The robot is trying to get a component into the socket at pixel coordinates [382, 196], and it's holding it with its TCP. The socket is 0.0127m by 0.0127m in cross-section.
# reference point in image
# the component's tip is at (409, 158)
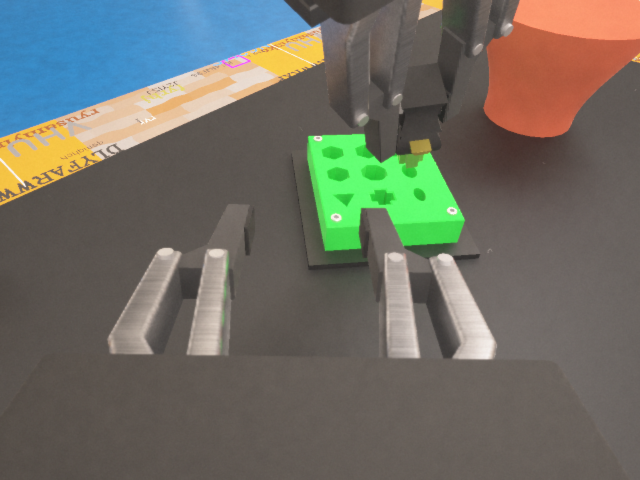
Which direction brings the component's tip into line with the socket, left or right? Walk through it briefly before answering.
Tip at (409, 158), socket at (382, 196)
Gap along the axis ≈ 27.0 mm
Pushed straight in, it lands at (400, 200)
Its miss has a component of 18.8 px right
Scale that way ≈ 1.9 px/mm
Offset = 18.8 / 1.9 = 9.9 mm
Final answer: Left

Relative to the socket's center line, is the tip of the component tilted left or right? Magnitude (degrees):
Right, 3°

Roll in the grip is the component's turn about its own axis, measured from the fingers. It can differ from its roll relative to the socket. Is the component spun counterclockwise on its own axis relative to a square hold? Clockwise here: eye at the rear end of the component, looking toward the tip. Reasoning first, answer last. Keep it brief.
Across its tip, its midline runs from (398, 159) to (420, 157)
Square in the fingers, that would run from (400, 164) to (418, 152)
So it's rolled about 29° clockwise
Final answer: No

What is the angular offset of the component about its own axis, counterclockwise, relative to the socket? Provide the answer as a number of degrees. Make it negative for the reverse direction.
-3

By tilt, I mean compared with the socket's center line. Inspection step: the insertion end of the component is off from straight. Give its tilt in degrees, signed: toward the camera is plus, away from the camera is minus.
-21°

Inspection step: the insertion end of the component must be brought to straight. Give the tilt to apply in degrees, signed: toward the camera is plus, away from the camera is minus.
21°

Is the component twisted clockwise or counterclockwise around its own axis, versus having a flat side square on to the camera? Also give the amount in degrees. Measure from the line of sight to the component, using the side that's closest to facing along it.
Counterclockwise, 17°
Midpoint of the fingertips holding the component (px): (412, 129)
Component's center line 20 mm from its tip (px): (413, 132)
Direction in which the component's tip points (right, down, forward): [0.09, 0.42, 0.90]
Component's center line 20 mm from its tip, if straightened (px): (417, 122)
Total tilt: 22°
